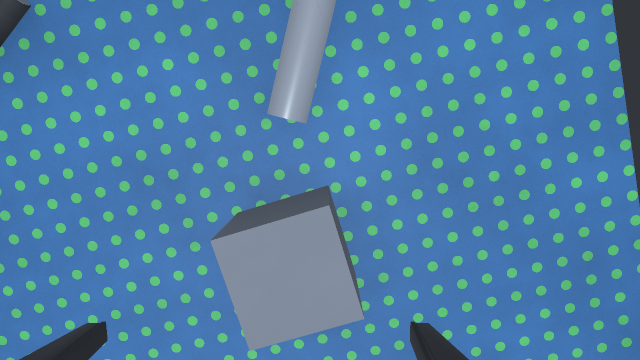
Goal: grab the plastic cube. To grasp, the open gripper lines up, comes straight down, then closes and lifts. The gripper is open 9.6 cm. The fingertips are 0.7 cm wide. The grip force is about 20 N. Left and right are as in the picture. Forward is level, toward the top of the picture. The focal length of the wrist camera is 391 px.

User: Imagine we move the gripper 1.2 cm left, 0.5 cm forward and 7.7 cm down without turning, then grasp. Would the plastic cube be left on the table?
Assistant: No.

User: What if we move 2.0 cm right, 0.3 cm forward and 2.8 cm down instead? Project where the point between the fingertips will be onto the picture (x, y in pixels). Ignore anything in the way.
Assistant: [322, 286]

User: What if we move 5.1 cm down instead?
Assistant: [277, 271]

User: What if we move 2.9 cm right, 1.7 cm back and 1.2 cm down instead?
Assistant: [346, 359]

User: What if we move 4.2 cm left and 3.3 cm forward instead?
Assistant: [118, 229]

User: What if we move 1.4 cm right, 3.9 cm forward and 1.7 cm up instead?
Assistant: [297, 224]

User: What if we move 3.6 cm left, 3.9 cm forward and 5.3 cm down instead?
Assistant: [193, 184]
